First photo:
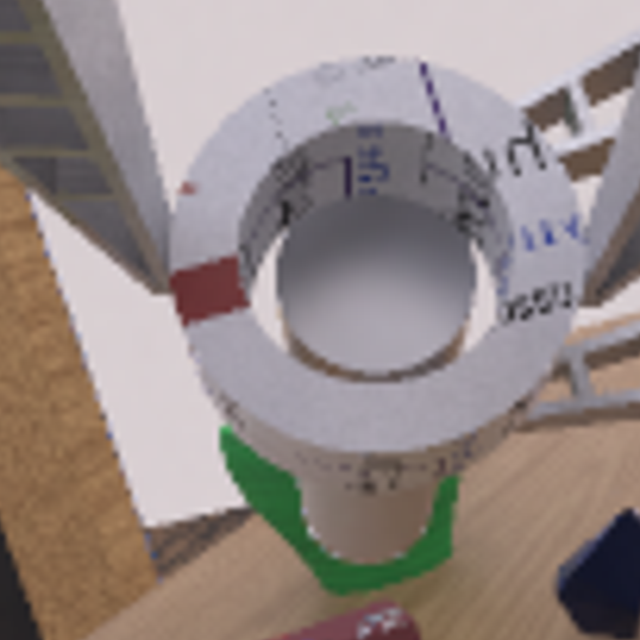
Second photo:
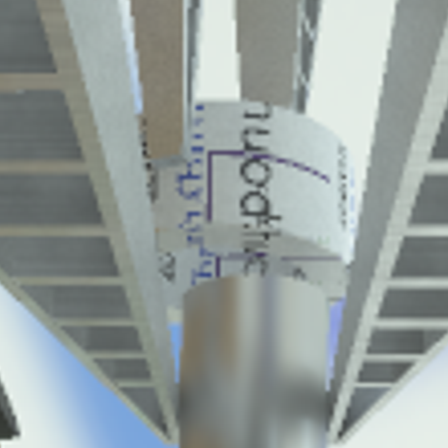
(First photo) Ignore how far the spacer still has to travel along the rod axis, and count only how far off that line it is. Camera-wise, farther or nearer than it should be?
Nearer
